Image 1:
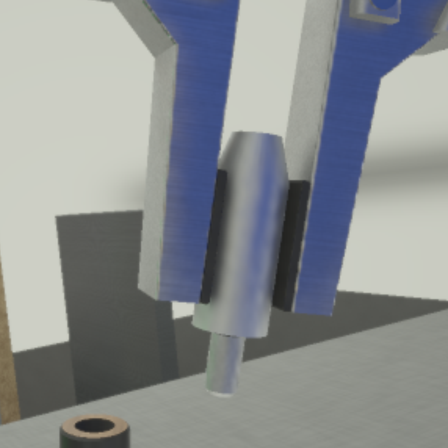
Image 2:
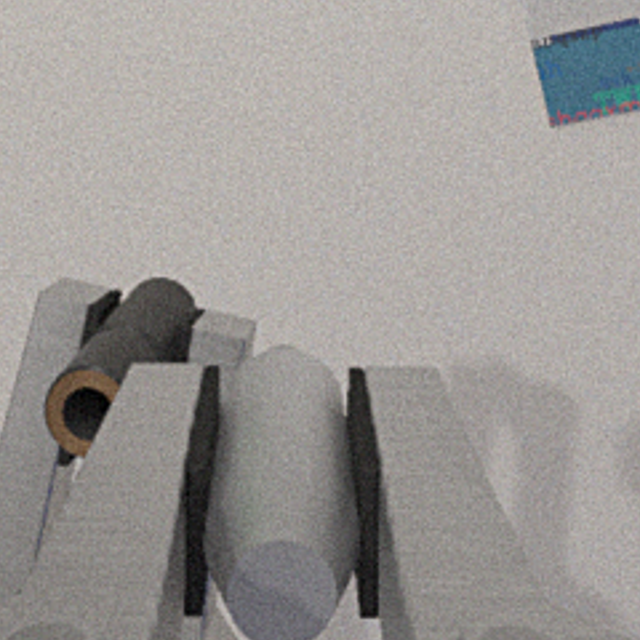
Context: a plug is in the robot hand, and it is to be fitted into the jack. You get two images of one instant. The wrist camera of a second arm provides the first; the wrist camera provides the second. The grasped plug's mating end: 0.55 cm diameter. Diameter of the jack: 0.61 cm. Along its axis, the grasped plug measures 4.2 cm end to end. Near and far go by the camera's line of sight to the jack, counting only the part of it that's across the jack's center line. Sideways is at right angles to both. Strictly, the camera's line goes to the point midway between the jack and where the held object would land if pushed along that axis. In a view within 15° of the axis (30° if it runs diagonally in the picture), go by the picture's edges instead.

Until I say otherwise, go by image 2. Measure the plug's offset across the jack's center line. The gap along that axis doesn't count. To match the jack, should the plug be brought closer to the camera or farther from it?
Farther
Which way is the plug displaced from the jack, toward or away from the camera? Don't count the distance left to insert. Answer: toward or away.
toward
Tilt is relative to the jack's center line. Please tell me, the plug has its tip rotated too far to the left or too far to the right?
Too far to the left.
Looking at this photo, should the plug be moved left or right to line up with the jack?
It should be moved left.
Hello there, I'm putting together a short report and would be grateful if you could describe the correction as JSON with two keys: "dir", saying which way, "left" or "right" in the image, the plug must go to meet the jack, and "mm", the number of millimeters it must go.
{"dir": "left", "mm": 16.2}
